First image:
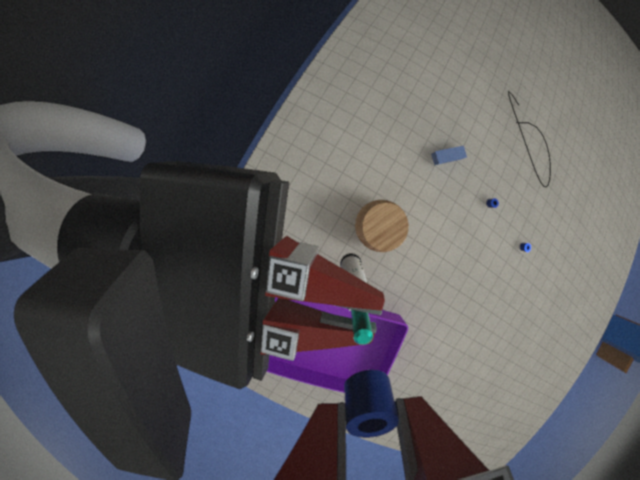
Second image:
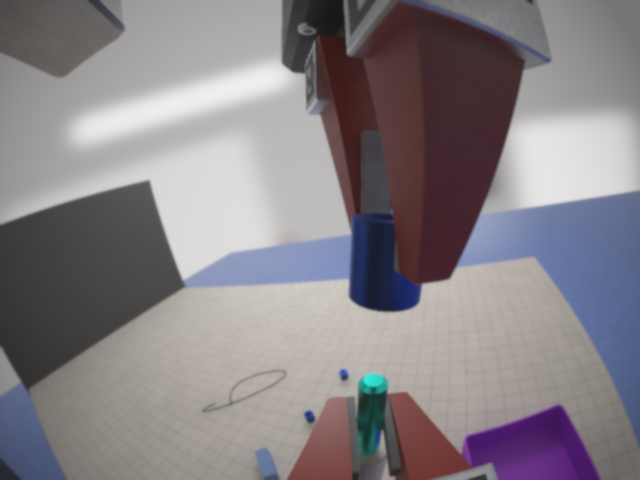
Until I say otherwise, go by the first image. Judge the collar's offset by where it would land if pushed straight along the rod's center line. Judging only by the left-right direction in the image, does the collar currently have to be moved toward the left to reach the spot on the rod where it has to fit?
No

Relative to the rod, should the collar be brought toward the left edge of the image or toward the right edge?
It should be brought toward the right edge.

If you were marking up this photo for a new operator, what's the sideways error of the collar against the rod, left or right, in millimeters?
Left, 1 mm

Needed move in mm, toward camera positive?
1 mm

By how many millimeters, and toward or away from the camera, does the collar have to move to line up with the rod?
1 mm toward the camera.

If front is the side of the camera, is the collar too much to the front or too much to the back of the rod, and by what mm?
Too much to the back, 1 mm.

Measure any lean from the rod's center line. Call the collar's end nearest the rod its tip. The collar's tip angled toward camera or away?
toward

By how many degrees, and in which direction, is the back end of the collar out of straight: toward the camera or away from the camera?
5°, away from the camera

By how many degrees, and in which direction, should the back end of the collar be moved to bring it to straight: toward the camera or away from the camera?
5°, toward the camera
